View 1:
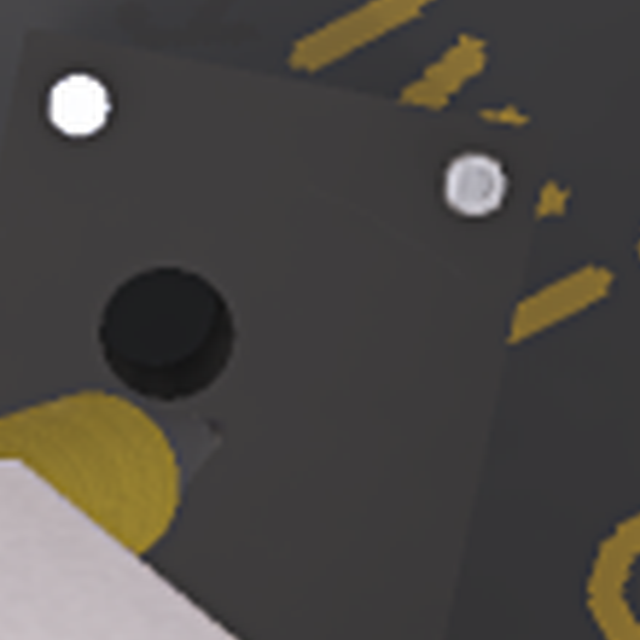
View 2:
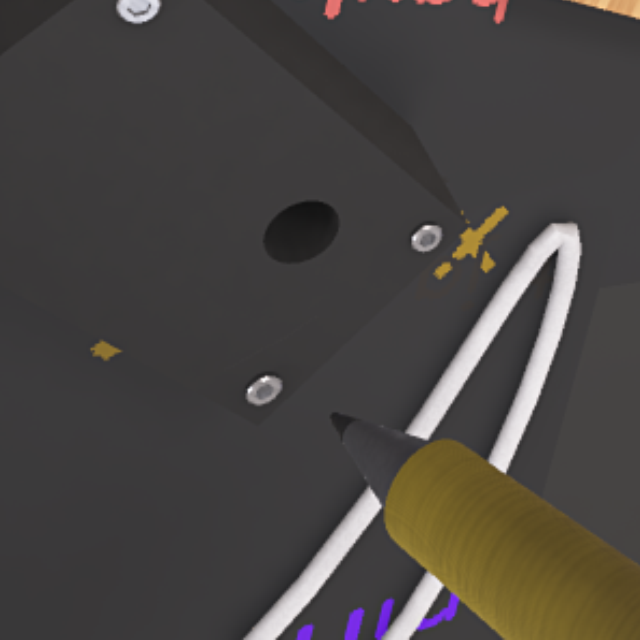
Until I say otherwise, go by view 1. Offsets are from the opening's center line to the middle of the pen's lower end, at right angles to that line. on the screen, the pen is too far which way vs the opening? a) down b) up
a
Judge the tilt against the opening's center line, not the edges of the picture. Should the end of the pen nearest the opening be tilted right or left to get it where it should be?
left
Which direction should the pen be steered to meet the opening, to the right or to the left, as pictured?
It should be steered to the left.
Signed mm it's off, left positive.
-2 mm
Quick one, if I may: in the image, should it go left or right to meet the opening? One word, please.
left
